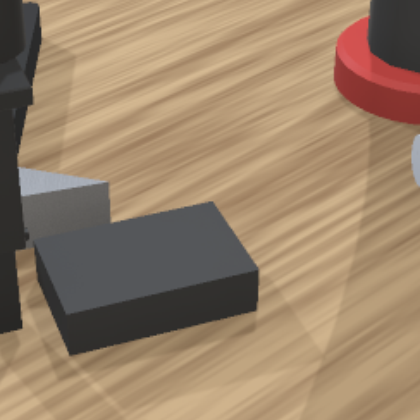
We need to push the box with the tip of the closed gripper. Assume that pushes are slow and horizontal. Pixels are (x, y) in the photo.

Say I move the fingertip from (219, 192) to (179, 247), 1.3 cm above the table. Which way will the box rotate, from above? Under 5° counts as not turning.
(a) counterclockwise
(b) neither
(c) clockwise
c
